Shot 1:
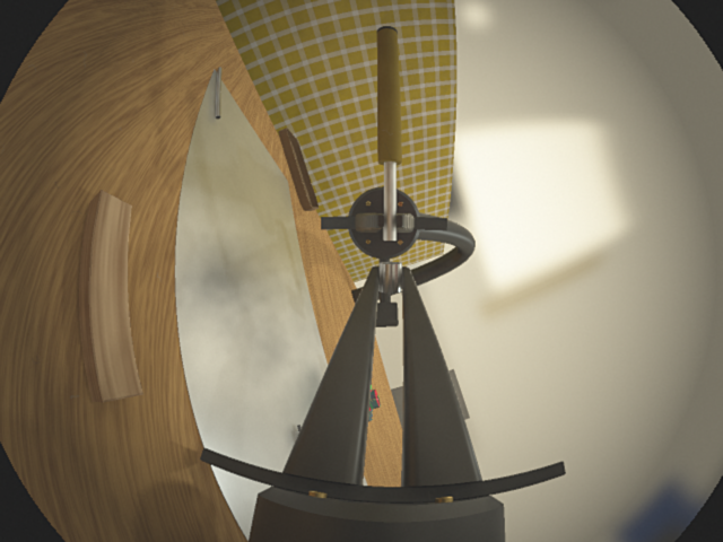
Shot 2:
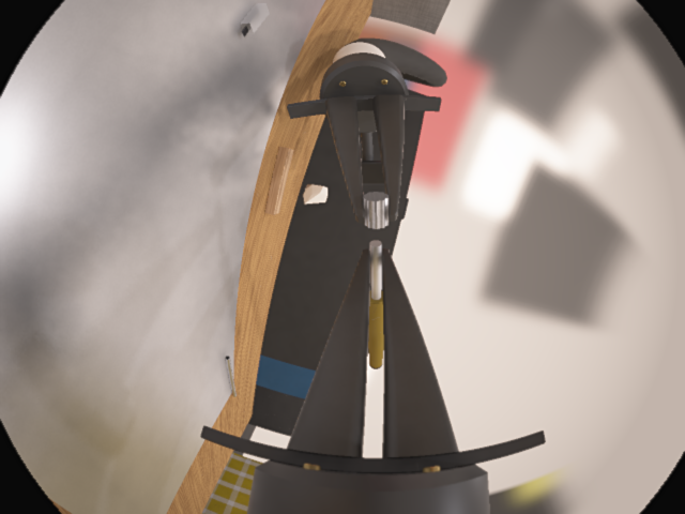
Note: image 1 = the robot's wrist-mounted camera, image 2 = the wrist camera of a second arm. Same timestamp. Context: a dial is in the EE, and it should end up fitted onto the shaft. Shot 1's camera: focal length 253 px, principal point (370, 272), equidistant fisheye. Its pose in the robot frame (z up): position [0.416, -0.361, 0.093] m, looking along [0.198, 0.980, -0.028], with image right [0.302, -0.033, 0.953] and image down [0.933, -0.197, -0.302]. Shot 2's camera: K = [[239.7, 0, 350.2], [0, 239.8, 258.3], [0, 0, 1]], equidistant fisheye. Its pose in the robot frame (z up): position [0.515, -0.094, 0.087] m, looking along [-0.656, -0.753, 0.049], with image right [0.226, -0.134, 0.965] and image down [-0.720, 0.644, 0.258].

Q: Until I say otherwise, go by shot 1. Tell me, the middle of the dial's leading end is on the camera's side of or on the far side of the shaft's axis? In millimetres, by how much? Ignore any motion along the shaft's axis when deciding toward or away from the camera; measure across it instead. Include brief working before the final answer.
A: Shot 1: leading end at (390, 263), shaft at (389, 240)
Shot 2: leading end at (376, 222), shaft at (375, 243)
Let g be the gap along the axis, d the offset away from shot 1's camera, and s the offset to the right in shot 1
s ≈ 0.7 mm
In shot 1 it looks 13.5 mm out along the axis: 1.0 g - 0.04 d = 13.5
In shot 2 it looks 11.9 mm out along the axis: 0.82 g - 0.57 d + 0.03 s = 11.9
Solving: g = 13.4 mm, d = -1.5 mm
So: Camera's side, 1.5 mm
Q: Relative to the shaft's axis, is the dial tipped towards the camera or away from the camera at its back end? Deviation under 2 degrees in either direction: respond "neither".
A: neither
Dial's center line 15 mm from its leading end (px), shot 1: (390, 287)
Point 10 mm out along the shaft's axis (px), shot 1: (389, 256)
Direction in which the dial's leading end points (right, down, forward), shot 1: [0.00, -0.99, -0.17]
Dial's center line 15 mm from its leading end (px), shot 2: (375, 199)
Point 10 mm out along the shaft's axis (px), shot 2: (375, 229)
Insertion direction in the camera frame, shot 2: [0.08, 0.78, 0.62]
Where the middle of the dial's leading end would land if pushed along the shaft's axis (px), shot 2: (376, 242)
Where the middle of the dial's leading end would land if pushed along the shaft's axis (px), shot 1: (390, 240)
